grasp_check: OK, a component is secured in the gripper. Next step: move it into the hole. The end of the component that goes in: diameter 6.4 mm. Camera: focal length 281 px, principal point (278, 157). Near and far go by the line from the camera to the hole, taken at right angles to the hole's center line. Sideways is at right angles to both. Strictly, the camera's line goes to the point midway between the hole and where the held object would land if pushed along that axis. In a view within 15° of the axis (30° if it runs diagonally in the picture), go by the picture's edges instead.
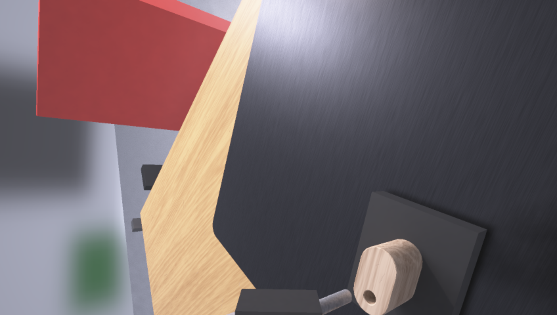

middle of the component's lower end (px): (346, 295)
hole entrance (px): (369, 297)
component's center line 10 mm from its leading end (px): (334, 301)
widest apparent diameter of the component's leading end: 14 px
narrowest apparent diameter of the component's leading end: 9 px
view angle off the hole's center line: 38.6°
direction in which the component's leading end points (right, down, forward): [0.77, 0.05, 0.64]
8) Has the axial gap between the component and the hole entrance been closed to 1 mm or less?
no
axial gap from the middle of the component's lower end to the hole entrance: 16.1 mm
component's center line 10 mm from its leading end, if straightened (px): (334, 301)
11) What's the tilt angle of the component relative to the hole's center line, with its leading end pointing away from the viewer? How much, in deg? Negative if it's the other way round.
0.1
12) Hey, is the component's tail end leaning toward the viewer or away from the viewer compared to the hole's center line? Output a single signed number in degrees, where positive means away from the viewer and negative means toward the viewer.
-0.1
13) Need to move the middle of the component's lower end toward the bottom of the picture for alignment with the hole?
yes
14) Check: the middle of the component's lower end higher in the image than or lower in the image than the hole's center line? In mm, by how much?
5.1 mm higher
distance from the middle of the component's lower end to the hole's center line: 5.1 mm
